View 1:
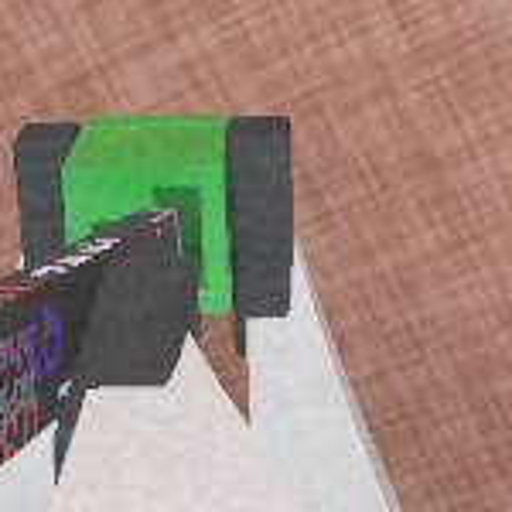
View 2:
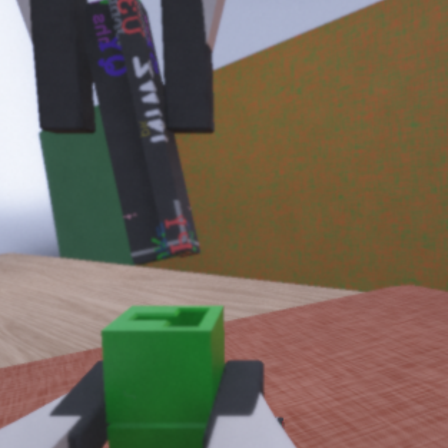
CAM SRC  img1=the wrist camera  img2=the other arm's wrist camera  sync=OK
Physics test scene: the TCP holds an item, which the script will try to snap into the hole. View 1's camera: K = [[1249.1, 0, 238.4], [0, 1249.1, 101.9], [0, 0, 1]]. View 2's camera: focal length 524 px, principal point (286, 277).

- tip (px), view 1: (132, 258)
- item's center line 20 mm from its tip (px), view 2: (142, 155)
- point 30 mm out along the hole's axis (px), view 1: (119, 358)
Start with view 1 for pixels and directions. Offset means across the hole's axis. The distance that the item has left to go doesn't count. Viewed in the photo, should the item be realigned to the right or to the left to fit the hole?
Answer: Right
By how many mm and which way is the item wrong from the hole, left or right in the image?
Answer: 1.1 mm left
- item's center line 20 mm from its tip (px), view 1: (63, 299)
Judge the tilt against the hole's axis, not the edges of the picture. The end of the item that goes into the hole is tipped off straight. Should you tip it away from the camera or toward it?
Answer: toward
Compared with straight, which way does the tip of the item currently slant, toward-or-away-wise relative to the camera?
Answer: Away from the camera
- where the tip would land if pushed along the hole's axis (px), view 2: (168, 313)
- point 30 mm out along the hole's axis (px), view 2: (161, 152)
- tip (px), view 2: (165, 258)
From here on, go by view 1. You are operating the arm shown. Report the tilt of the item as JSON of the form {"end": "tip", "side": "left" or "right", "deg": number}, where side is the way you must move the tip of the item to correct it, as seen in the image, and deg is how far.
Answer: {"end": "tip", "side": "left", "deg": 15}
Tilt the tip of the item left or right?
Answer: Left
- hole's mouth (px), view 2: (168, 316)
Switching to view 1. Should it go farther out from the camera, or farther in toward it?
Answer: Farther out from the camera, 2.1 mm.
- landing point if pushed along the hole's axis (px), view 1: (141, 223)
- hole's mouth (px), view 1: (146, 242)
